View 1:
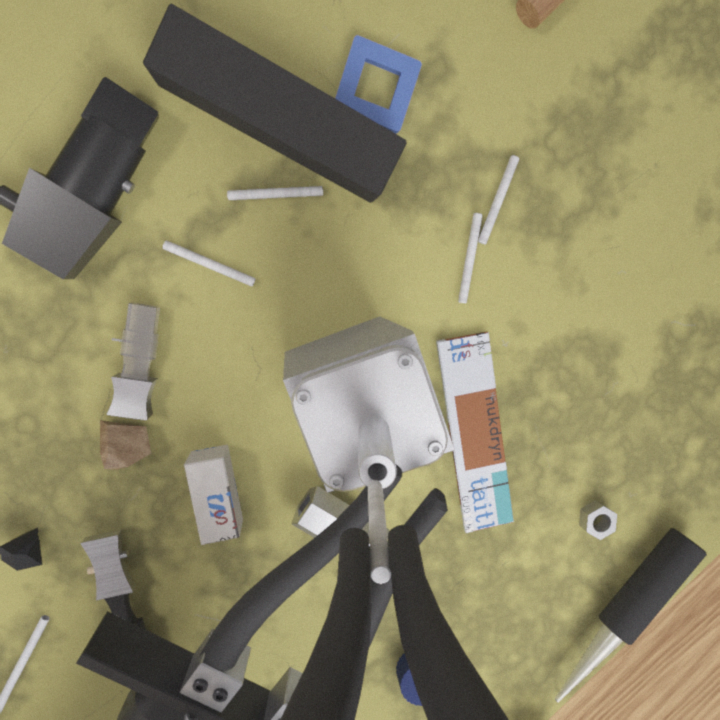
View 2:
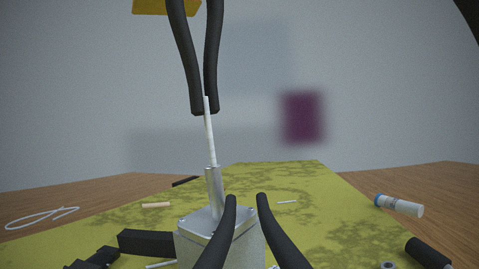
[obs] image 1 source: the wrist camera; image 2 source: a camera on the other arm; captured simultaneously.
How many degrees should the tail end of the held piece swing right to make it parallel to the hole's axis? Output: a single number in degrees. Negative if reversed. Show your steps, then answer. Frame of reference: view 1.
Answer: Leading end at (375, 486)
30 mm back along its center line: (378, 542)
If it were straight, that would be at (378, 542)
The difference has a component of 0.0 px right
At about 4.45 px/mm, that's 0.0 / 4.45 = 0.0 mm
Its tail end leans asin(0.0 / 30) = 0° that way
Answer: 0
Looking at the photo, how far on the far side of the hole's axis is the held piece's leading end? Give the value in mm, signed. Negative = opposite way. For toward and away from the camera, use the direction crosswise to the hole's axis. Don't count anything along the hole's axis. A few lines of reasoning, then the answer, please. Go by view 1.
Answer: View 1: leading end at (375, 486), hole at (377, 472)
View 2: leading end at (213, 166), hole at (211, 166)
Let g be the gap along the axis, d the offset away from view 1's camera, and s the offset to the right in view 1
s ≈ -0.9 mm
In view 1 it looks 3.9 mm out along the axis: 0.38 g + 0.92 d + 0.01 s = 3.9
In view 2 it looks -0.7 mm out along the axis: 0.98 g - 0.18 d + 0.09 s = -0.7
Solving: g = 0.1 mm, d = 4.2 mm
Answer: 4.2
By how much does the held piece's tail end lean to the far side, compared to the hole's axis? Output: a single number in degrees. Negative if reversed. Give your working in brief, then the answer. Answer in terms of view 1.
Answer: Leading end at (375, 486)
30 mm back along its center line: (378, 542)
If it were straight, that would be at (378, 542)
The difference has a component of 0.2 px to the far side
At about 4.09 px/mm, that's 0.2 / 4.09 = 0.0 mm
Its tail end leans asin(0.0 / 30) = 0° that way
Answer: 0
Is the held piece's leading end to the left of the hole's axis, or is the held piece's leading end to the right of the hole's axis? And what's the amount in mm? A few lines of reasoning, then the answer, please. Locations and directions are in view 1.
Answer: Leading end at (375, 486), hole at (377, 472)
Gap along the axis ≈ 0.2 mm
Pushed straight in, it lands at (375, 486)
Its miss has a component of 3.4 px left
Scale that way ≈ 3.61 px/mm
Offset = 3.4 / 3.61 = 0.9 mm
Answer: 0.9 mm left
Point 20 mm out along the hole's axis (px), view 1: (380, 504)
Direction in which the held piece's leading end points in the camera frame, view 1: [0.00, -0.19, 0.98]
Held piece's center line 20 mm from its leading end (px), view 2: (209, 134)
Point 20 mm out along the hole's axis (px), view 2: (207, 134)
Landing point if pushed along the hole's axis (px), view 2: (213, 167)
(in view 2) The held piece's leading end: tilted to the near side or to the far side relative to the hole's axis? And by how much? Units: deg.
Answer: 0 degrees
